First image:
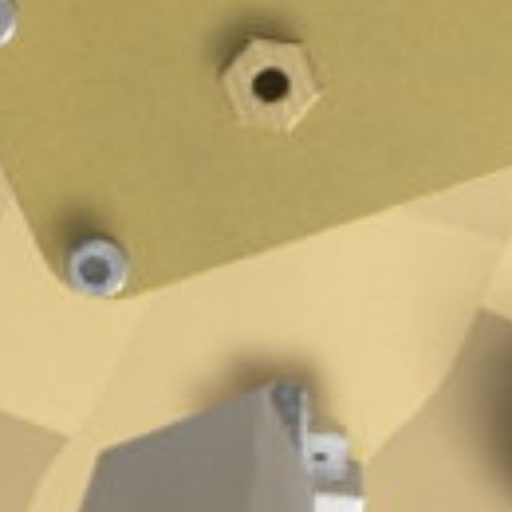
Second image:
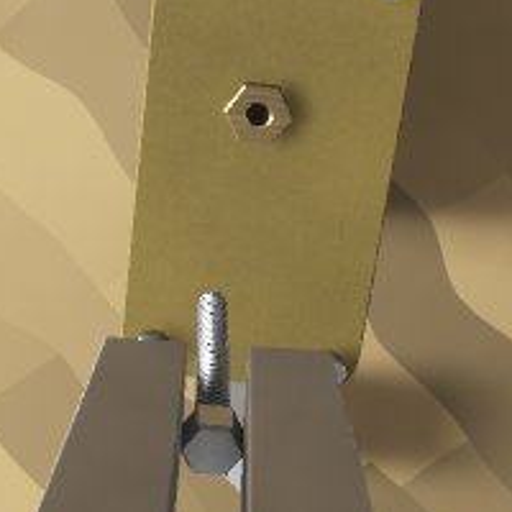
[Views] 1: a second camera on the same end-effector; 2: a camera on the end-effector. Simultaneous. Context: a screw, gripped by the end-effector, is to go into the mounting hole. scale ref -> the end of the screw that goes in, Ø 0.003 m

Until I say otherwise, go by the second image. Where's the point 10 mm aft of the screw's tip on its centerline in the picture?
(212, 373)
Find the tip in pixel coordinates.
(212, 303)
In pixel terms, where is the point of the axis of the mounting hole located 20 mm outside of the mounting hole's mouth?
(259, 177)
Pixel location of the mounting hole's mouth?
(258, 115)
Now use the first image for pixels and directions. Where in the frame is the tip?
(286, 399)
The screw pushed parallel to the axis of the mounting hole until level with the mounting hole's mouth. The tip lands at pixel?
(288, 127)
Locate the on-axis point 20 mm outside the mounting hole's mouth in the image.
(265, 167)
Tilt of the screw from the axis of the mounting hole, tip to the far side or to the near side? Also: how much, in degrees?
Can't tell exactly from this view: probably between 22° to the near side and 18° to the far side. I'd look again from closer, or from another side.
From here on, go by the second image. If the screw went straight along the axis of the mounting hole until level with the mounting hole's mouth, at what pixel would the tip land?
(226, 113)
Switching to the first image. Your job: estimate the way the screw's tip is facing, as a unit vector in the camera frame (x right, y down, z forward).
[0.03, -0.18, 0.98]
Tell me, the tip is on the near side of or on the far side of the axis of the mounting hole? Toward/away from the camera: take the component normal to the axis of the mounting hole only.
Far side
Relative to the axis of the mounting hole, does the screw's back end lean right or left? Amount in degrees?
Unclear from this view: somewhere between 36° left and 3° right. A closer look or another angle would help.
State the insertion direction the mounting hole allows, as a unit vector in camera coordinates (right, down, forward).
[0.01, -0.22, 0.97]
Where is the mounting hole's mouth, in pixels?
(269, 86)
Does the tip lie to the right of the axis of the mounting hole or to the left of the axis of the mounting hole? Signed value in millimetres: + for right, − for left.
2
